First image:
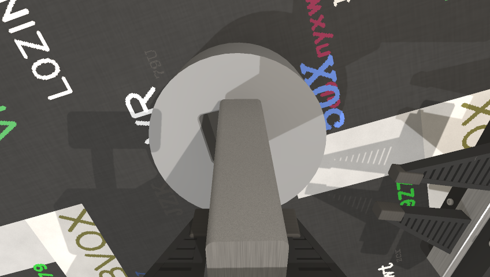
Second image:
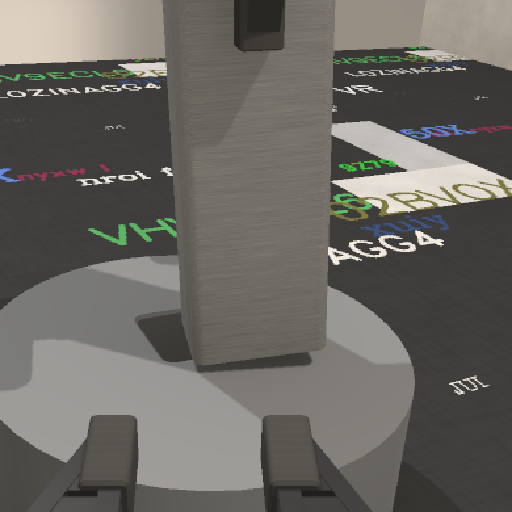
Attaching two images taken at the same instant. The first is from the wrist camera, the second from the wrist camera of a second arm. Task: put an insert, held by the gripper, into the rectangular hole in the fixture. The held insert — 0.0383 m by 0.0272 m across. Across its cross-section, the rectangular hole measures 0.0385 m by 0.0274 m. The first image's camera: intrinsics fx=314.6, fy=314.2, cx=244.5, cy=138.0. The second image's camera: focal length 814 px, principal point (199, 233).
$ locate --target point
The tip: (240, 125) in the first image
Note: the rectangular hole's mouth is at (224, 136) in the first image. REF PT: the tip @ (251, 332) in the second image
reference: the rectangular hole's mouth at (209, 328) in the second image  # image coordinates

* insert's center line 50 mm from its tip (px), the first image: (242, 167)
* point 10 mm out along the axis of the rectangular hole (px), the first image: (223, 142)
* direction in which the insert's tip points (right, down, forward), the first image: [-0.03, -0.49, 0.87]
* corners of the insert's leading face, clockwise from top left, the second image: (180, 316), (302, 301), (328, 349), (194, 366)
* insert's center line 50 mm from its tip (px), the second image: (248, 172)
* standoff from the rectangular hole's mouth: 5 mm
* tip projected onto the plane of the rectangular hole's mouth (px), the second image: (250, 346)
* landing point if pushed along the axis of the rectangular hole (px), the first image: (240, 122)
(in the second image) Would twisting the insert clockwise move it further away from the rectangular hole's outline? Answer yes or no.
Yes
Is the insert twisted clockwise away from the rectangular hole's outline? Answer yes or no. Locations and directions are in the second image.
Yes
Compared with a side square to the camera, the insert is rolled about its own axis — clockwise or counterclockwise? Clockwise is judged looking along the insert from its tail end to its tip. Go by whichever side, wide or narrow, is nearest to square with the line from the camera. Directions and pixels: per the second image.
counterclockwise
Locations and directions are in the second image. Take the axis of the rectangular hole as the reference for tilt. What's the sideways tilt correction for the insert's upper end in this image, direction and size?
Right, 5.3°
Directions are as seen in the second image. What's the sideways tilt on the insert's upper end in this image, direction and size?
Left, 5.3°
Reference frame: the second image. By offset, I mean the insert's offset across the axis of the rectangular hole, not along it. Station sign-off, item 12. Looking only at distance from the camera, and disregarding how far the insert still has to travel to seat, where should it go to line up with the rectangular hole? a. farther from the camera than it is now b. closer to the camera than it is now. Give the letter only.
a
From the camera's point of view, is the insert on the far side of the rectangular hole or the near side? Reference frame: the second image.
The near side
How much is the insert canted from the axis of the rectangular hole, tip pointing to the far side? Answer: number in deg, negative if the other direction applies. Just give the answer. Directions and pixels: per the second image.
2.8
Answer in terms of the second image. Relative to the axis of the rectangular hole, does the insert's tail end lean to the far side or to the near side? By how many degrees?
near side, 2.8 degrees
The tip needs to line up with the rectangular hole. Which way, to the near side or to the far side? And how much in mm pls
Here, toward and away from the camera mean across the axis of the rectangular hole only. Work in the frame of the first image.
far side, 11 mm
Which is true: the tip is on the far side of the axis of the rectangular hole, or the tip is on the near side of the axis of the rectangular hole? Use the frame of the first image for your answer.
near side
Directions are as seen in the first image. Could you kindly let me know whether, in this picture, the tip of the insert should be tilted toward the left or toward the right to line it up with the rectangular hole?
The tip should be tilted toward the right.
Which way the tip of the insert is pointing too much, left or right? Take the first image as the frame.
It points too much to the left.
